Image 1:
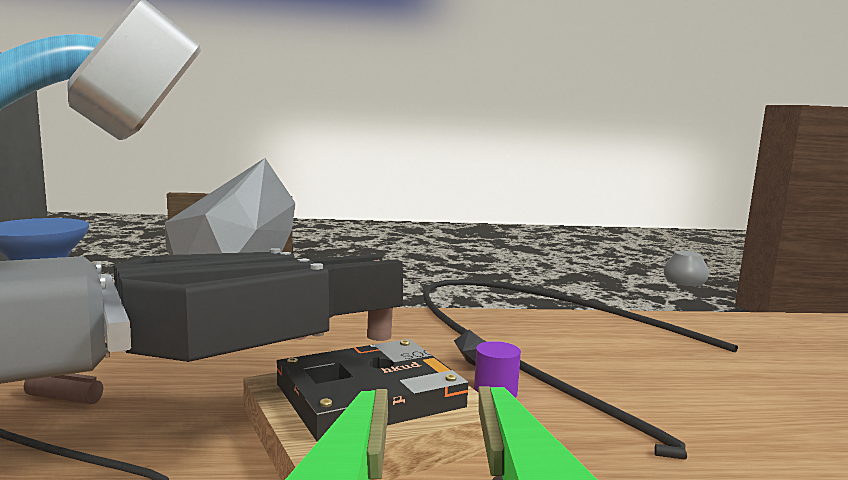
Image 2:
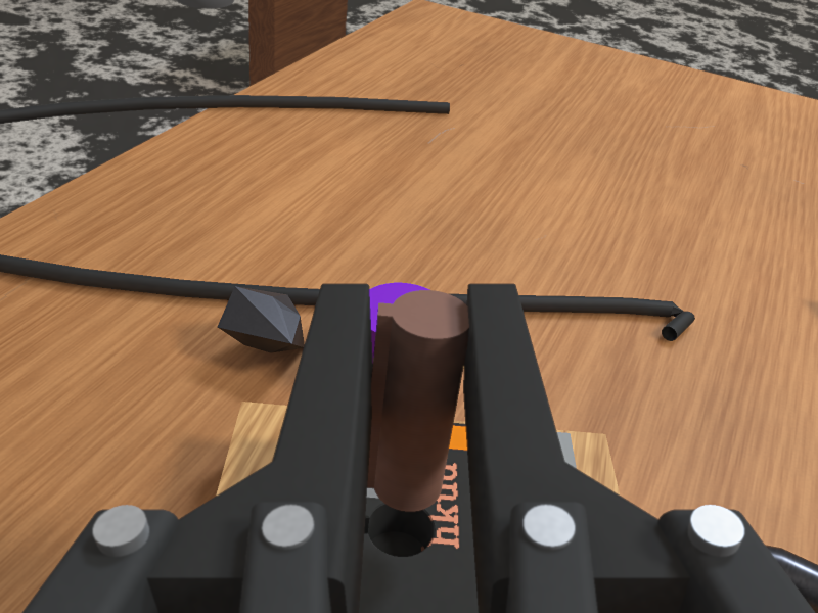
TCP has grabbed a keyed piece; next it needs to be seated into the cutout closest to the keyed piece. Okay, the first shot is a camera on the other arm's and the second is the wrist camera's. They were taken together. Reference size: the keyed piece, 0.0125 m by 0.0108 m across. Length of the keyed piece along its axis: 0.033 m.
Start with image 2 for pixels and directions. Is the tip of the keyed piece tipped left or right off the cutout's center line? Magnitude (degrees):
0°

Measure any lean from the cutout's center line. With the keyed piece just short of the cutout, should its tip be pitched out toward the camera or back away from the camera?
Back away from the camera

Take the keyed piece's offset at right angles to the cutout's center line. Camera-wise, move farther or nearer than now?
Farther

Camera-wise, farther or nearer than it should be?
Nearer
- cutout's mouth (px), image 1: [381, 363]
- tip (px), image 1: [379, 336]
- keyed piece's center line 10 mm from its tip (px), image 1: [380, 315]
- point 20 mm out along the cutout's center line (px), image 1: [382, 321]
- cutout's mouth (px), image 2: [400, 527]
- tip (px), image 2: [407, 484]
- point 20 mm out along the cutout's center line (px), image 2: [413, 446]
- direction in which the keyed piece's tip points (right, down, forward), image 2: [-0.11, 0.80, 0.58]
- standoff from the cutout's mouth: 12.9 mm
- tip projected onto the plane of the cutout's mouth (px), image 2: [399, 534]
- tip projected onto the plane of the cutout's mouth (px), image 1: [378, 363]

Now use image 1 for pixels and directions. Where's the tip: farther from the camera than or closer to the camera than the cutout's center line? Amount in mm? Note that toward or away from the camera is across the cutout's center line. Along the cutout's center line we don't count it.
closer, 0.5 mm
